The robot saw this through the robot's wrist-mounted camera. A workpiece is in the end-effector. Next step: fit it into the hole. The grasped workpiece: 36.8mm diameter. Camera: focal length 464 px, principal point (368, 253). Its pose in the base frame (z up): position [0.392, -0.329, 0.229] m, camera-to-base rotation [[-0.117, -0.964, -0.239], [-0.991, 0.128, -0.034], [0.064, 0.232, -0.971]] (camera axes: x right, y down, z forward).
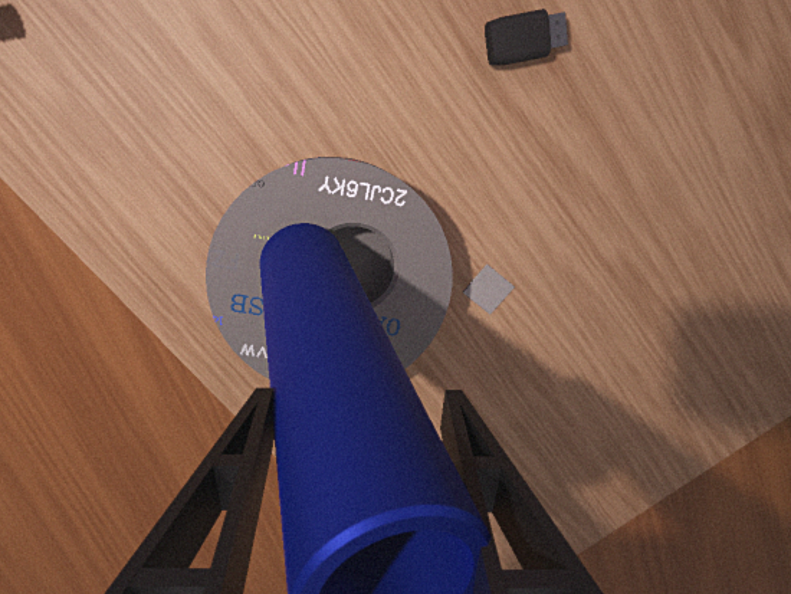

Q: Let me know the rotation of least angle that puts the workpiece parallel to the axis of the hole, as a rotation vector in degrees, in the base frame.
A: [-9, 11, 0]

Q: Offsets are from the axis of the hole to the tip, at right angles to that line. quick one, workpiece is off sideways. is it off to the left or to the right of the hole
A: to the left

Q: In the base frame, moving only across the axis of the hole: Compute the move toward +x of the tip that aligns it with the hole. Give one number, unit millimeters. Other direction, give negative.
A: -7.4

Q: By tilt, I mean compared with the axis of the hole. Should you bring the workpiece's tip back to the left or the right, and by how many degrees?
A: The right, 10°

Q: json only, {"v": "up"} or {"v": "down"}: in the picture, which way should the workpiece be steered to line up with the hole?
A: {"v": "down"}

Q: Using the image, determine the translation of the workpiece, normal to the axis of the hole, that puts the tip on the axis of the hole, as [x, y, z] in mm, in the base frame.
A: [-7.4, -21.6, 0.0]

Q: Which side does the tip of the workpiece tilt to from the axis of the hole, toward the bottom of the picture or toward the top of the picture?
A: Up

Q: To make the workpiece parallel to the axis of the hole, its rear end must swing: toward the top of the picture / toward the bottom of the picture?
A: Up

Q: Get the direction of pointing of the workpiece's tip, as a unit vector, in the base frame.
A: [0.18, 0.16, -0.97]
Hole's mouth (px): (353, 268)
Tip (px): (302, 262)
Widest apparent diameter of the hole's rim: 84 px
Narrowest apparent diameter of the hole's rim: 81 px
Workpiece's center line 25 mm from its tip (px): (310, 288)
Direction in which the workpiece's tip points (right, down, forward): [-0.24, -0.38, 0.89]
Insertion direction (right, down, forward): [-0.06, -0.23, 0.97]
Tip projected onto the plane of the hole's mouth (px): (303, 259)
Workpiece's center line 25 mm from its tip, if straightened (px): (297, 278)
